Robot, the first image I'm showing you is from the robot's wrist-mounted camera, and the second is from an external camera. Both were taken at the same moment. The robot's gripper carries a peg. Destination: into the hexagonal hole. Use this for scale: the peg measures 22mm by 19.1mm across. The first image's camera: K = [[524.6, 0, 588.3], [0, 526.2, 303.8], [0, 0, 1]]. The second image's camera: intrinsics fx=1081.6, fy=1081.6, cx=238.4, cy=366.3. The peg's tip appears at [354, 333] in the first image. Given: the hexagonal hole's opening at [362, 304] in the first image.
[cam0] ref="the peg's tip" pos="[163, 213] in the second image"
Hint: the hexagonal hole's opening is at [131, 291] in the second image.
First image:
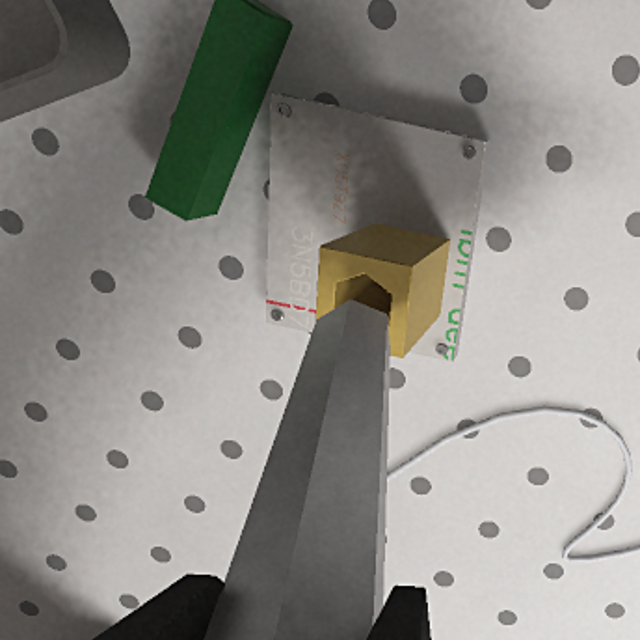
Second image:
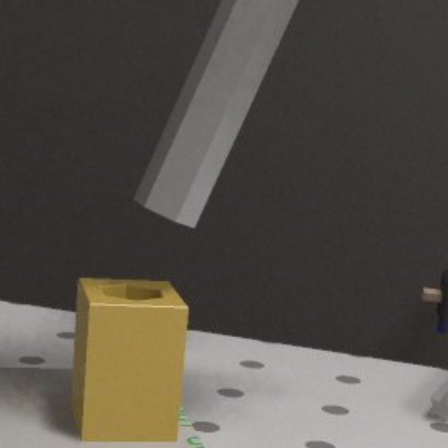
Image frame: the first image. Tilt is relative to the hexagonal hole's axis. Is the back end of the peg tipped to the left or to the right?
right
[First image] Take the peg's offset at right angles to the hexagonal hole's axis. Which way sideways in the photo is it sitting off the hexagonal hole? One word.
right
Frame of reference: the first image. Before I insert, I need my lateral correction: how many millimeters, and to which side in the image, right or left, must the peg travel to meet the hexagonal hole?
9 mm, left
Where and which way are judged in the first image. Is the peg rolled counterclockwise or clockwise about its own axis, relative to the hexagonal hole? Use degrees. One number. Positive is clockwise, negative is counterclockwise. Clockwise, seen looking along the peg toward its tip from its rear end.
-10.0
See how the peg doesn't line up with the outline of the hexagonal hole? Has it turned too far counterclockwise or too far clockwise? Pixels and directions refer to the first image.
counterclockwise
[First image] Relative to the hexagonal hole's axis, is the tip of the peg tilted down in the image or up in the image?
up
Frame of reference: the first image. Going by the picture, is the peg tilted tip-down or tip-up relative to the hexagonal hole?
tip-up
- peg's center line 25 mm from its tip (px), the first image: [347, 373]
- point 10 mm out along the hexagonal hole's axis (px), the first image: [348, 313]
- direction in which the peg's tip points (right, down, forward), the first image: [-0.32, -0.36, 0.88]
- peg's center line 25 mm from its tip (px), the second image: [195, 142]
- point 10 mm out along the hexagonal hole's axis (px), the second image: [133, 262]
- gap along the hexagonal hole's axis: 26 mm
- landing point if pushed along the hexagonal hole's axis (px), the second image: [157, 291]
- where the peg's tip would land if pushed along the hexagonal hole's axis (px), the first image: [388, 305]
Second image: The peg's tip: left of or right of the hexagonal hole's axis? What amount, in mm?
9 mm right
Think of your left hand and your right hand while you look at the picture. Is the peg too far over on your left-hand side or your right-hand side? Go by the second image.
It's too far over on the right-hand side.
